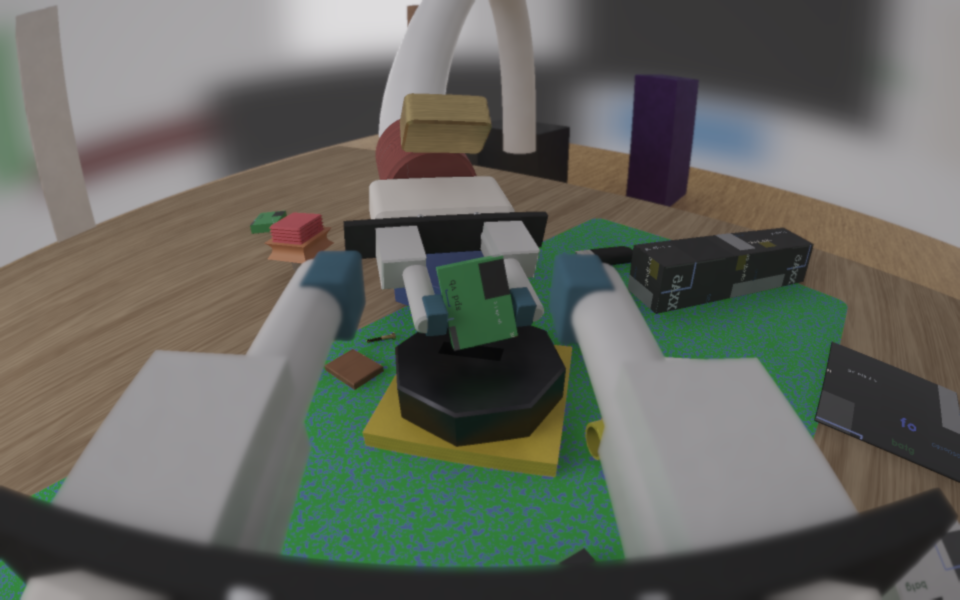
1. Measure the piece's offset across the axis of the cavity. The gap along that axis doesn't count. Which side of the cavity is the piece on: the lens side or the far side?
the lens side
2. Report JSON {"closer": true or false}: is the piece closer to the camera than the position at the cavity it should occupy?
{"closer": true}
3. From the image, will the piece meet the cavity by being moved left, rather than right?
Yes
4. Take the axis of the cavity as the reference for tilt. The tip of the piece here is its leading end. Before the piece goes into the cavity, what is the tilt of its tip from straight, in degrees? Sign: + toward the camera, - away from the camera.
+19°
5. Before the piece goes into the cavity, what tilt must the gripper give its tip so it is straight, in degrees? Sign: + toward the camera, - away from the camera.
-19°
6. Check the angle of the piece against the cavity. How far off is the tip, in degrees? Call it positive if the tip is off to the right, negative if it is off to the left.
+10°
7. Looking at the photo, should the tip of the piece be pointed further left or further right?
It should be pointed further left.
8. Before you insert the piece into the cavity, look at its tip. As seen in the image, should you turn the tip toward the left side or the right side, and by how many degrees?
The left side, 10 degrees
